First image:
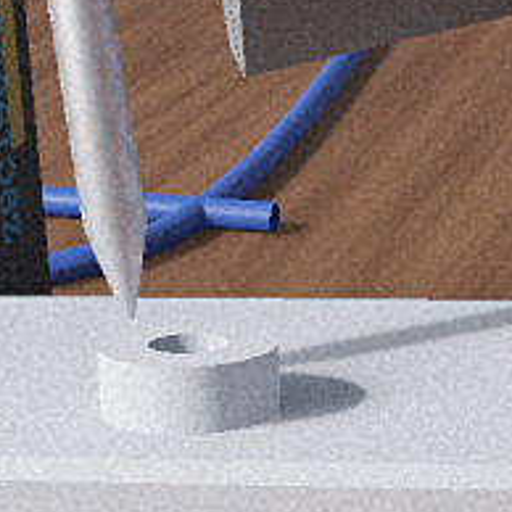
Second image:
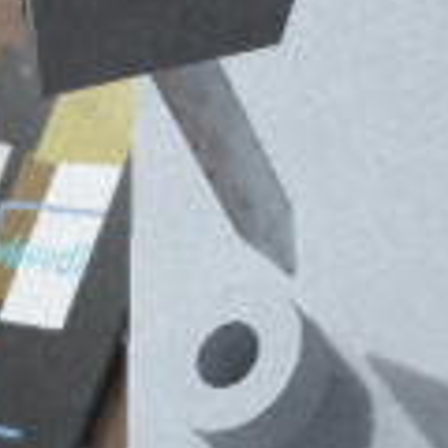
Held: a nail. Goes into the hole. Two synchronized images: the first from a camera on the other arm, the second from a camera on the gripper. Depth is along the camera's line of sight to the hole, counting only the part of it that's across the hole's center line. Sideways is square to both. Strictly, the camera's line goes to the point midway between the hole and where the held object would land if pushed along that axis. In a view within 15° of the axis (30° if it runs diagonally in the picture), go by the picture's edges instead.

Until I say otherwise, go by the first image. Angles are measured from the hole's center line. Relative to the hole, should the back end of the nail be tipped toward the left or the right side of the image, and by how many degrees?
Toward the right side, 7 degrees
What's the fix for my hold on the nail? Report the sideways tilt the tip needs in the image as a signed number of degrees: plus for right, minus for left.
-7°
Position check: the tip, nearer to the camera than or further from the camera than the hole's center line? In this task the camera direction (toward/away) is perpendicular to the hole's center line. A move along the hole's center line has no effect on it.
Further
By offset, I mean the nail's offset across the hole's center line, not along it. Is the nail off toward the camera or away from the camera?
away from the camera
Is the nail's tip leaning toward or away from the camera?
It's leaning toward the camera.
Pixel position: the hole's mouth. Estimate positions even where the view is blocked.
(188, 343)
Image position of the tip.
(130, 319)
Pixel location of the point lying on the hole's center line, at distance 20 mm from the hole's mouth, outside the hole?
(177, 73)
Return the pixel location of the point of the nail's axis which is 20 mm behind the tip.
(89, 60)
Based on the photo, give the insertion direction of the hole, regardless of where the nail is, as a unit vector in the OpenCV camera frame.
[0.02, 0.96, 0.27]
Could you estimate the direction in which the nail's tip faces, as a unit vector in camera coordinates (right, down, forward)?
[0.15, 0.99, 0.09]
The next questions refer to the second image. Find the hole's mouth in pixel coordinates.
(227, 354)
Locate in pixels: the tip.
(292, 273)
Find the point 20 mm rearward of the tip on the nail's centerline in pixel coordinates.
(206, 108)
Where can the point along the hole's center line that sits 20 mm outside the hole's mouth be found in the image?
(92, 243)
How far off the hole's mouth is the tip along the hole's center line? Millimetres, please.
0 mm
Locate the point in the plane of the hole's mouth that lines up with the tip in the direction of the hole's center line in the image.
(294, 274)
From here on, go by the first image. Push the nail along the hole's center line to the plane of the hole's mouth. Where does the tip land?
(130, 322)
